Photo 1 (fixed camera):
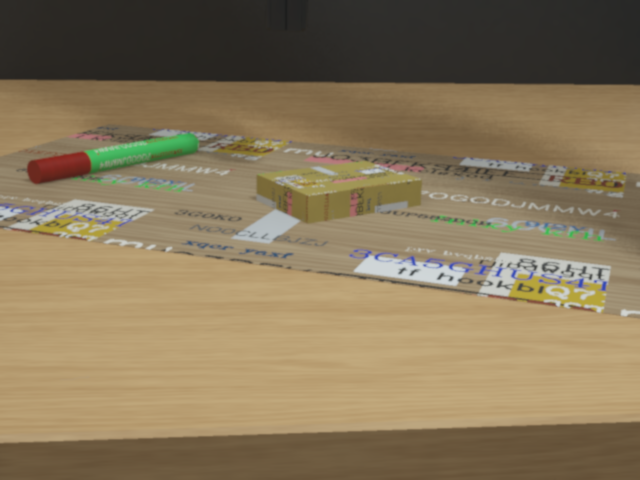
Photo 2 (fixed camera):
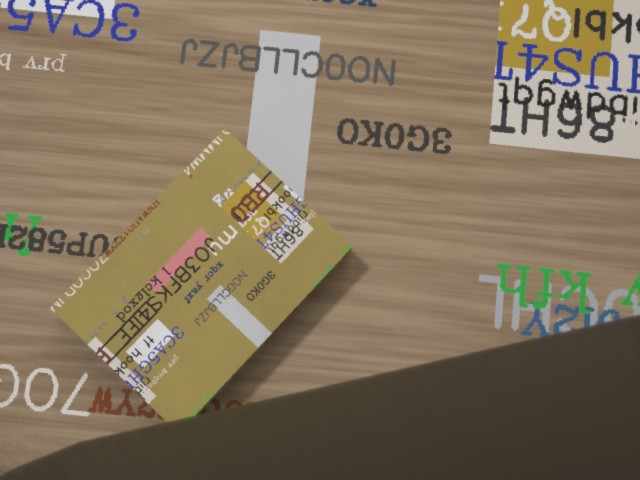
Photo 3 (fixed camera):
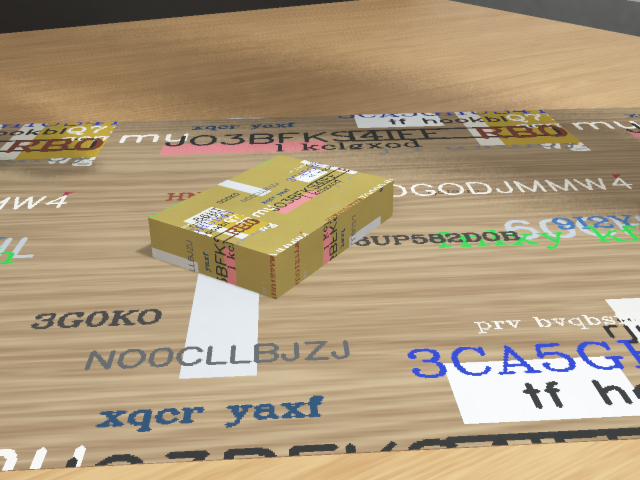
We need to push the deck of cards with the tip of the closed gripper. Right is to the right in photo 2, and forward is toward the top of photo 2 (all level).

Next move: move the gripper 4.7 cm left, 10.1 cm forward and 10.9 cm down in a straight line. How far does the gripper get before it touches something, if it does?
About 12.1 cm
